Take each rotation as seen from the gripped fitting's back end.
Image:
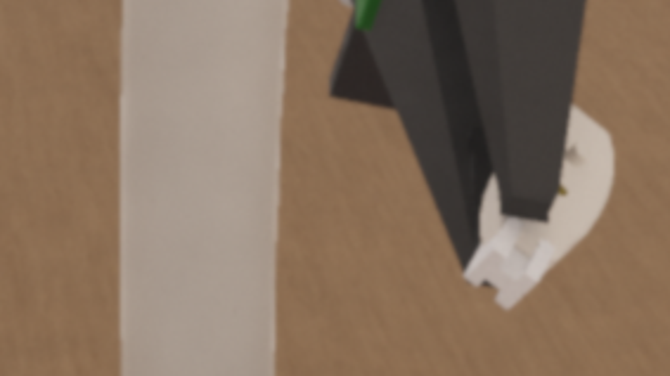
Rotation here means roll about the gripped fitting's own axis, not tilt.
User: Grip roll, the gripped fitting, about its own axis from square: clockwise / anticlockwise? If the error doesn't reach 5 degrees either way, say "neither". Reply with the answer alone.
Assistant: anticlockwise
